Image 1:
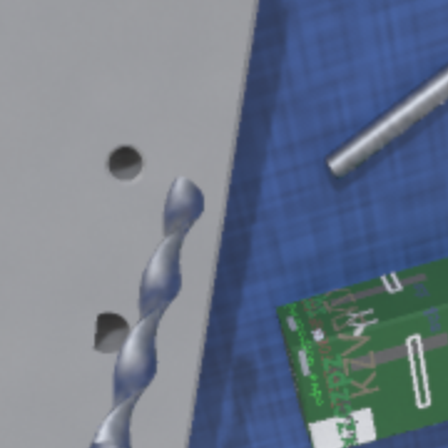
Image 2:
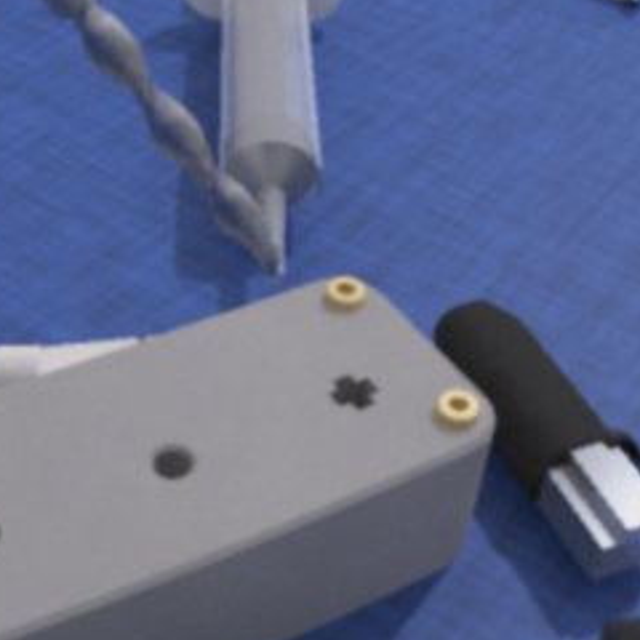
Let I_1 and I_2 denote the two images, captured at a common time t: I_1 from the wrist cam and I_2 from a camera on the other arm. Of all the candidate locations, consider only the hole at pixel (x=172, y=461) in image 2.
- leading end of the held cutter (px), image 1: (189, 188)
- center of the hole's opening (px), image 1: (125, 165)
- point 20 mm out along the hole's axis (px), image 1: (134, 221)
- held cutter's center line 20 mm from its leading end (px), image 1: (146, 331)
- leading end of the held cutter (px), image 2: (273, 261)
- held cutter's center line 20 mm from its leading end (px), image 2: (168, 124)
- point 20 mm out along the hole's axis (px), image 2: (177, 333)
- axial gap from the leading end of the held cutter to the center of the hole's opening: 30.2 mm
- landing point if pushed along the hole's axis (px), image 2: (254, 464)
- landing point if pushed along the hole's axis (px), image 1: (167, 106)
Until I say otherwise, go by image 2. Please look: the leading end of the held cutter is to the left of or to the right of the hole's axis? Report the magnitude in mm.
9.5 mm right
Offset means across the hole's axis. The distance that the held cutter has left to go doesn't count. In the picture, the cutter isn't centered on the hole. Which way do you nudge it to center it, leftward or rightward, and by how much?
Leftward, 9.5 mm
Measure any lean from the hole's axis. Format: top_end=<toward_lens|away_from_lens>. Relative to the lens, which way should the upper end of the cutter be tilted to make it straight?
top_end=away_from_lens
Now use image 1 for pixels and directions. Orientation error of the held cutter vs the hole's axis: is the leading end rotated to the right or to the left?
right
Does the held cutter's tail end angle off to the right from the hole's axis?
no
